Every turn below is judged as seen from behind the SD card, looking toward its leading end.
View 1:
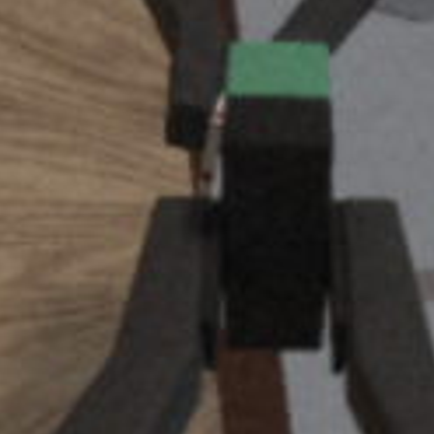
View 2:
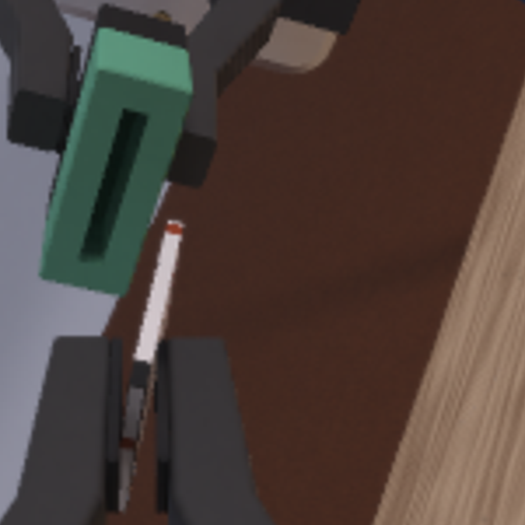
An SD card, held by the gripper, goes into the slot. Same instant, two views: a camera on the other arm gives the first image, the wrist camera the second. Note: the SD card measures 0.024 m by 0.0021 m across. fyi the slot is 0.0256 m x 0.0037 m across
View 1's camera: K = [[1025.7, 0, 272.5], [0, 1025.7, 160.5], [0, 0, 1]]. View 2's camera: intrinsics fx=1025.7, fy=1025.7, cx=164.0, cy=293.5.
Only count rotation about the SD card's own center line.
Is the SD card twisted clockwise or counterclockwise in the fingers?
clockwise

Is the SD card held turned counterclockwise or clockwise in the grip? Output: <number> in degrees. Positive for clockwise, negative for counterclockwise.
+6
